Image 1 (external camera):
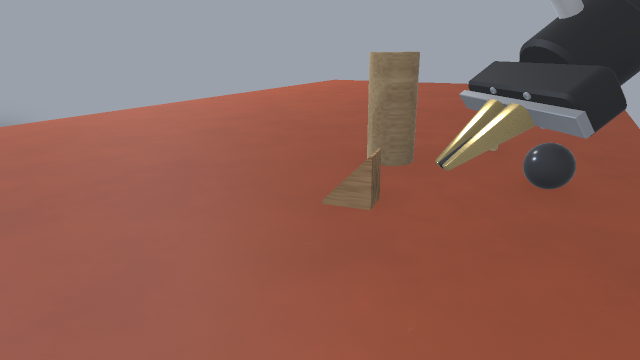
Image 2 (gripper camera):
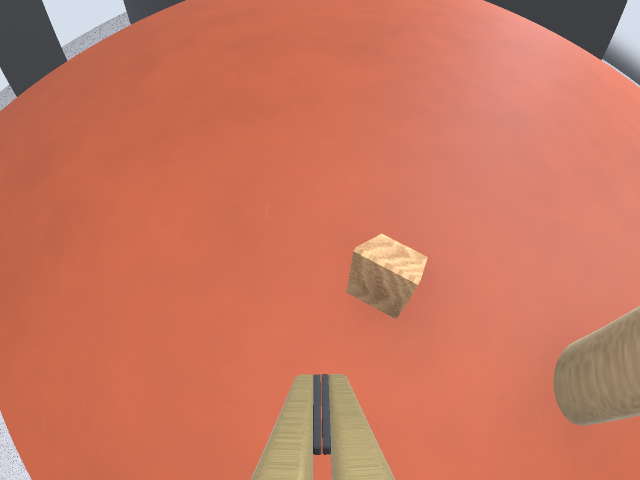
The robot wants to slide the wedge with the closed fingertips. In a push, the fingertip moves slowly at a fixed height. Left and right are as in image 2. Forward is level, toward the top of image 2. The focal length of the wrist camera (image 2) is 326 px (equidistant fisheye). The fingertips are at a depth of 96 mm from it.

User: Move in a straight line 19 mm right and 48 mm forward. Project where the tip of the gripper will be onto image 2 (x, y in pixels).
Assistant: (372, 246)

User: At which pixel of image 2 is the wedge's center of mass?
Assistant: (388, 271)

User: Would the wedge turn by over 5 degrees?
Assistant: Yes.

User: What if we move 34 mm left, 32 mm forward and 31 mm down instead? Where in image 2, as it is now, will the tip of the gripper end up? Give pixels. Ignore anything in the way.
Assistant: (243, 312)
